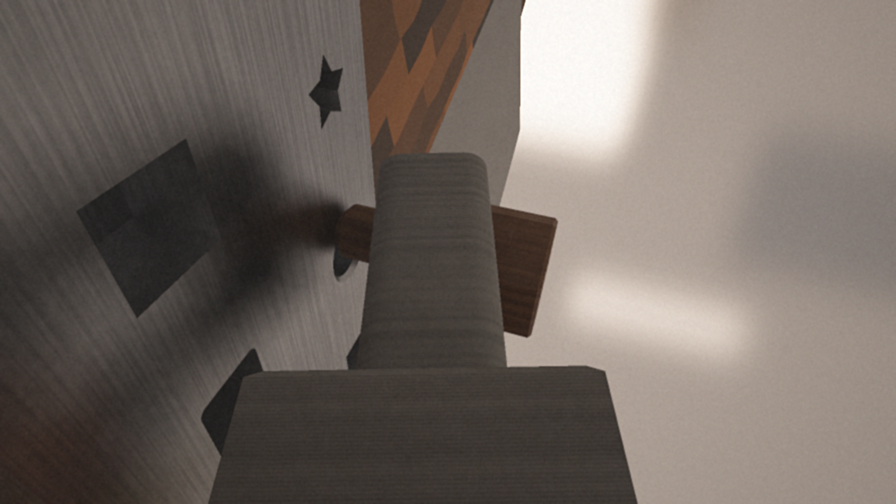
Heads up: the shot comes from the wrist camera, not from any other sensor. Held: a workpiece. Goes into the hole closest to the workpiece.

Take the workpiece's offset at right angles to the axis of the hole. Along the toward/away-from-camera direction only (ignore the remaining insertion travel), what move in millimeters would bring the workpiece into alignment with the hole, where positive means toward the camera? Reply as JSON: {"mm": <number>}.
{"mm": -5}

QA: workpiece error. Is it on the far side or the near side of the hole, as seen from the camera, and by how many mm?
Near side, 5 mm

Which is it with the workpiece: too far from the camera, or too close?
Too close to the camera, 5 mm.

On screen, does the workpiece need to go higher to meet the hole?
No

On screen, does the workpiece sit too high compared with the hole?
Yes
